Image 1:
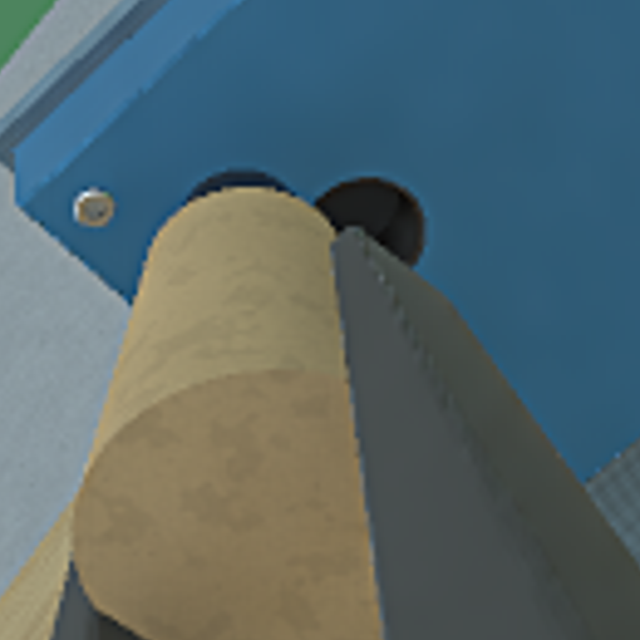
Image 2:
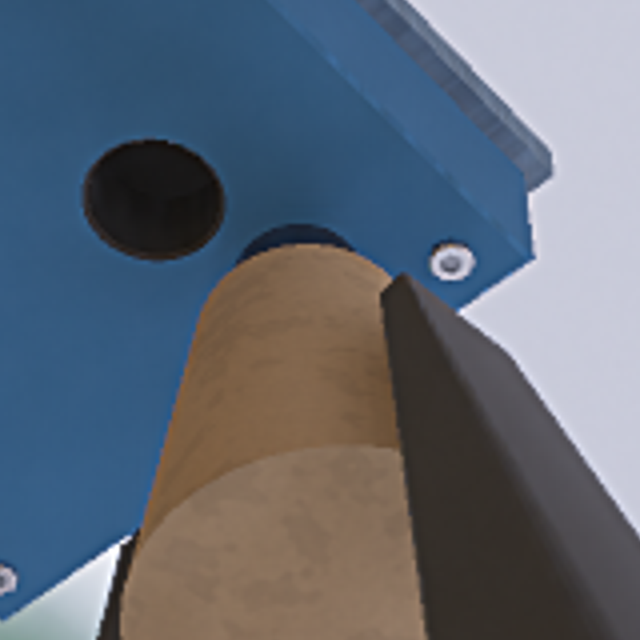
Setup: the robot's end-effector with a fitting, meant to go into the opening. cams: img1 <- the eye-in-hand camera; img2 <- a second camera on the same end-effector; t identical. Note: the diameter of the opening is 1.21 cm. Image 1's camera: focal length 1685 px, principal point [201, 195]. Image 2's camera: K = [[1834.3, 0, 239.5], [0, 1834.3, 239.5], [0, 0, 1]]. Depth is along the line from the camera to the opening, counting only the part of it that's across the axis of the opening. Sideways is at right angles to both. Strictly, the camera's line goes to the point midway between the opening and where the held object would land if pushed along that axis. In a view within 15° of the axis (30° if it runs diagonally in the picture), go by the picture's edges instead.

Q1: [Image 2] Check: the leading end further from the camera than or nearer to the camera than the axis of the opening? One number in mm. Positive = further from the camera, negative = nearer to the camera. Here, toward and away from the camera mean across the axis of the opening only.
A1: 3.3
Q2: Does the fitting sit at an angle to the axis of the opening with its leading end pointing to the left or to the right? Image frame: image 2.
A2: left
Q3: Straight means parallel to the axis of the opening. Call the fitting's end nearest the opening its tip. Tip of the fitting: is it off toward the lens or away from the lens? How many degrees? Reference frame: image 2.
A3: Away from the lens, 6°
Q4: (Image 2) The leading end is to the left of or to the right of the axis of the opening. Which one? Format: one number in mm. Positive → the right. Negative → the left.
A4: 13.7
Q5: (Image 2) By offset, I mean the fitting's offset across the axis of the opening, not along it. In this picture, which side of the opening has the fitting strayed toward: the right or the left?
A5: It has strayed toward the right.
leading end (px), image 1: [240, 220]
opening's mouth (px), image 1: [363, 236]
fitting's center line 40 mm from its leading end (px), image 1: [266, 477]
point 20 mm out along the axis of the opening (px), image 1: [408, 328]
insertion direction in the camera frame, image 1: [-0.12, -0.39, 0.91]
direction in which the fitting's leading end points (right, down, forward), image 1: [-0.03, -0.48, 0.88]
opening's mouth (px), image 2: [153, 201]
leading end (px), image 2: [297, 279]
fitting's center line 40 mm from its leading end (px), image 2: [330, 560]
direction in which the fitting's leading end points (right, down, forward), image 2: [-0.03, -0.48, 0.88]
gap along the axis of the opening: 4.8 mm
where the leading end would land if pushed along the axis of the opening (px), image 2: [299, 249]
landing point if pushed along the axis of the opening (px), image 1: [233, 200]
